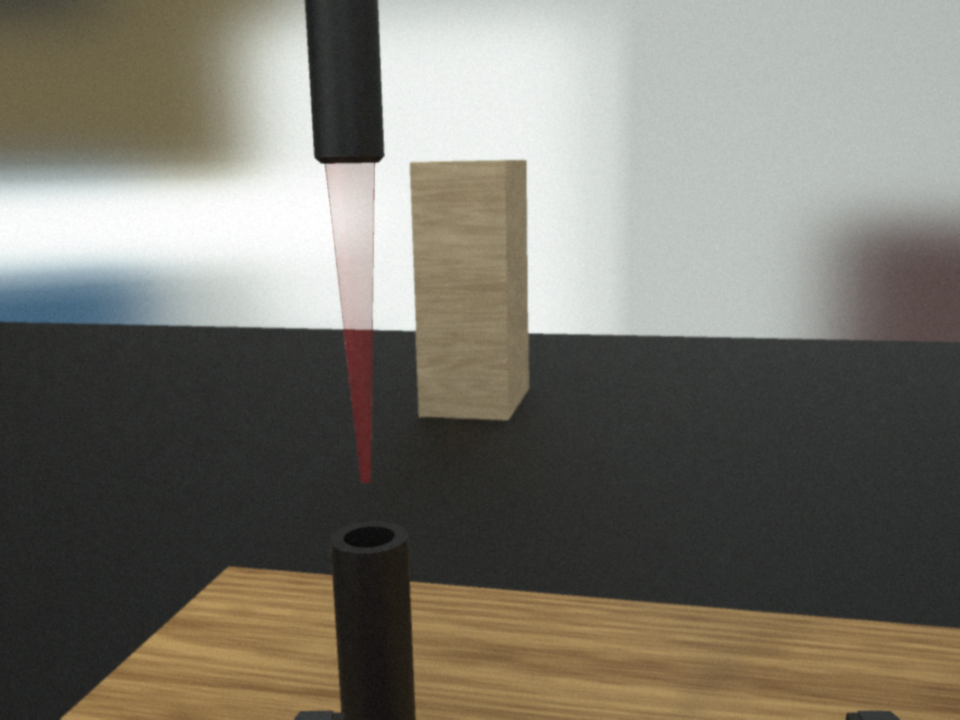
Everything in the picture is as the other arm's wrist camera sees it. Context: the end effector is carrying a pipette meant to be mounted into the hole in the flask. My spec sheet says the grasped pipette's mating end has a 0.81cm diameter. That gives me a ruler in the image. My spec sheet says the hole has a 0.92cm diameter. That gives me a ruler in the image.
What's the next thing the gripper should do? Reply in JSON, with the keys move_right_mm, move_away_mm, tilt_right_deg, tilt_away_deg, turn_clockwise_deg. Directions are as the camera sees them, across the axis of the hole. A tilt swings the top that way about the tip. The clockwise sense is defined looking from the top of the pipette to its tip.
{"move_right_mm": 0.1, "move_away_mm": 0.1, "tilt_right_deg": 0, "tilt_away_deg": 0, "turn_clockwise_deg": 0}
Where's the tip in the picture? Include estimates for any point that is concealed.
(365, 481)
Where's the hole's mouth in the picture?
(369, 536)
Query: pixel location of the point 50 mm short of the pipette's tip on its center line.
(351, 190)
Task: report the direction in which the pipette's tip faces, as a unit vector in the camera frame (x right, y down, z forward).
[0.02, 0.97, 0.22]
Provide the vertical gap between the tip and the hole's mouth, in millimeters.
10 mm
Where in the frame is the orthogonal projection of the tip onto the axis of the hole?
(366, 481)
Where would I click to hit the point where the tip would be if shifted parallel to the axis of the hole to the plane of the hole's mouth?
(368, 536)
